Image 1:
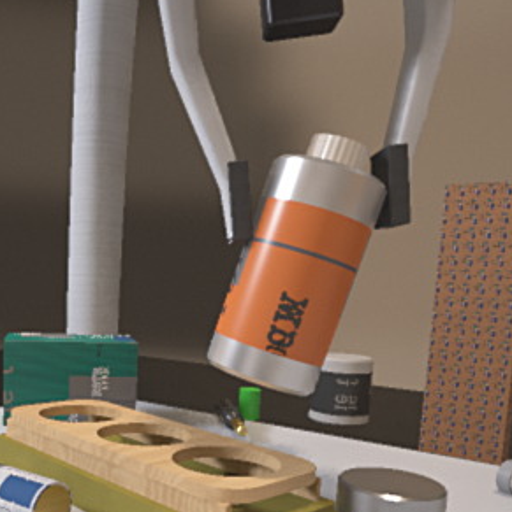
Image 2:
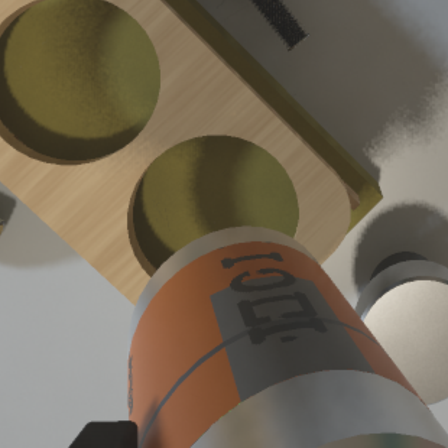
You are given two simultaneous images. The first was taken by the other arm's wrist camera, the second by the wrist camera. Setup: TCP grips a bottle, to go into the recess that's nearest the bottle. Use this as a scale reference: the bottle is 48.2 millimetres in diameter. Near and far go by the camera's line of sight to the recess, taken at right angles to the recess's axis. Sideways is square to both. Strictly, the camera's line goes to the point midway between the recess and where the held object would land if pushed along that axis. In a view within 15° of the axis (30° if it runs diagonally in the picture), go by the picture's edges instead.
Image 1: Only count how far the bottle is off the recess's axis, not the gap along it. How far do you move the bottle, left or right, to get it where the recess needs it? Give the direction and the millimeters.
12.2 mm left
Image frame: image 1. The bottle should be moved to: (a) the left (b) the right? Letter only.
a
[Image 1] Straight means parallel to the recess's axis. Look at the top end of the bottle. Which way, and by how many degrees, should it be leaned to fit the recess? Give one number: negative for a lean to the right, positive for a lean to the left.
+15°
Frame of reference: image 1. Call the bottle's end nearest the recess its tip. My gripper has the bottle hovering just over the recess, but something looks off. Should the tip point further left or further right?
Further right.
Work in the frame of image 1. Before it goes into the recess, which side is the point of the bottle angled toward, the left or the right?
It's angled toward the left.
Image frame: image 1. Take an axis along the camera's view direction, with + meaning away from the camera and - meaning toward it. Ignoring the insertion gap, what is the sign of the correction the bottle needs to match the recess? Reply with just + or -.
+
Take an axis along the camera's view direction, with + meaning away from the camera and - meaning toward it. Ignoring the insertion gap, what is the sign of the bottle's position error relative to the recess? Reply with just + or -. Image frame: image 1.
-
